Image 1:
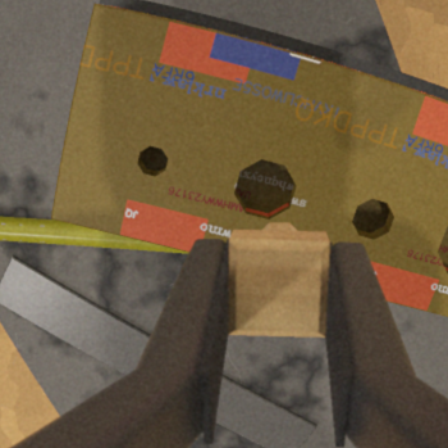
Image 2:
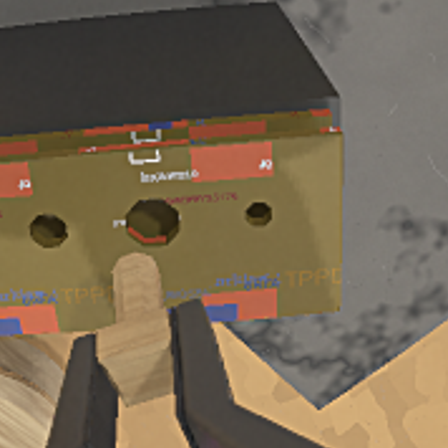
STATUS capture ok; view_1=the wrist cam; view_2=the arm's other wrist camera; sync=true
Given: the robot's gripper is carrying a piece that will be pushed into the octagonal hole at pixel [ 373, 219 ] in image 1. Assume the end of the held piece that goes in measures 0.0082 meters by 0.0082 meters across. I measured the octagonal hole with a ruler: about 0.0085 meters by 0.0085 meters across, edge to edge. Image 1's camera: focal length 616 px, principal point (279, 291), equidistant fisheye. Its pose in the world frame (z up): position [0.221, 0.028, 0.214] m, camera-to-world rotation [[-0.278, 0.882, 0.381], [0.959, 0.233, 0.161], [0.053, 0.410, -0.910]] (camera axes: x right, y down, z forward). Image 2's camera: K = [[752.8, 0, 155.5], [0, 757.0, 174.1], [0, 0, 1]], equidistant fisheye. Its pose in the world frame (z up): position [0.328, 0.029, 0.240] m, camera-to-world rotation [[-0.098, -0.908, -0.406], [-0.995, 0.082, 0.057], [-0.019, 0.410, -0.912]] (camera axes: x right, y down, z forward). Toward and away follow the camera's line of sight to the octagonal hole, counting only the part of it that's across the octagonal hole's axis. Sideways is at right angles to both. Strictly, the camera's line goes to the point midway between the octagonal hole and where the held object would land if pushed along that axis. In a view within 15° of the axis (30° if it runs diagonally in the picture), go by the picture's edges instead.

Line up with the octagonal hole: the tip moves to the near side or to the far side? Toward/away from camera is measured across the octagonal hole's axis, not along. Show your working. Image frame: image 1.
Image 1: tip at (279, 246), octagonal hole at (373, 219)
Image 2: tip at (135, 270), octagonal hole at (48, 231)
Let g be the gap along the axis, d the offset away from image 1's camera, and s the offset to the right in image 1
s ≈ -18.2 mm
In image 1 it looks -4.7 mm out along the axis: 0.36 g + 0.92 d + 0.18 s = -4.7
In image 2 it looks 2.3 mm out along the axis: 0.5 g - 0.39 d + 0.77 s = 2.3
Solving: g = 24.1 mm, d = -11.0 mm
Final answer: Far side

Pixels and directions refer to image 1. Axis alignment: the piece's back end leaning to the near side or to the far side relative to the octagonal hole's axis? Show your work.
If it were straight, the piece would be seen about 20° from end-on
It's seen about 11° from end-on
Its back end leans 20 - 11 = 9° to the near side, so its tip points to the far side
Final answer: Near side

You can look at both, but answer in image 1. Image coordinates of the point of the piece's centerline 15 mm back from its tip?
(278, 267)

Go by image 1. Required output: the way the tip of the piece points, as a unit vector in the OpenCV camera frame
[0.01, -0.26, 0.96]

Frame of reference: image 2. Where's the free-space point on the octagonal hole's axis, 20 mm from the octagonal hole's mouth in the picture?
(34, 278)

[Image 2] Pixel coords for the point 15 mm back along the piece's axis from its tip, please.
(141, 323)

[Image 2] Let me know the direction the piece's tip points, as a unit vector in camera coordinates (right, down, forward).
[-0.09, -0.52, 0.85]

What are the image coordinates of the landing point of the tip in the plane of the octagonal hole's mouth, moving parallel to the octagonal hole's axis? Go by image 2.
(140, 212)

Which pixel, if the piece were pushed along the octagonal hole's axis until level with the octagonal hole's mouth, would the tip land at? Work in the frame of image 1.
(272, 206)

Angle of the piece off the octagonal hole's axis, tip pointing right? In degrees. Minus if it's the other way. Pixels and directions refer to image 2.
-8

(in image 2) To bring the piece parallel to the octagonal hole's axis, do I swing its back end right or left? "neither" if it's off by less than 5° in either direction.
Left
